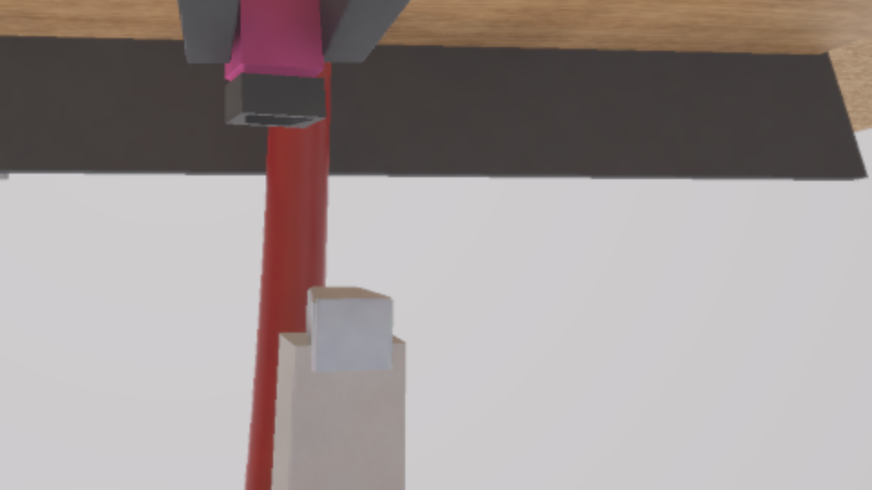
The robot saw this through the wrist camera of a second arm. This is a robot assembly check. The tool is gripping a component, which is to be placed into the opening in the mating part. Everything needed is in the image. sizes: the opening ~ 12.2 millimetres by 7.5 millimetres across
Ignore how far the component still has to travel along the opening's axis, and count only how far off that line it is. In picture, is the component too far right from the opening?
Yes

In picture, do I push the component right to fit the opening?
No

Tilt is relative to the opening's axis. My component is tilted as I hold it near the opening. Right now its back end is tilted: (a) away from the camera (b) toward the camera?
a

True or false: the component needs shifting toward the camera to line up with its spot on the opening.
False

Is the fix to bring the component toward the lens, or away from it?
Away from the lens, 23.0 mm.

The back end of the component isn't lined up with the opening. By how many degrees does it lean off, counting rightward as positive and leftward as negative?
-4°

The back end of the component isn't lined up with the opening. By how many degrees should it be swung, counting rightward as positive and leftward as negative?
+4°

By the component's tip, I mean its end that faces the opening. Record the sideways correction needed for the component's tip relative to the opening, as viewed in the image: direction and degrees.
Left, 4°
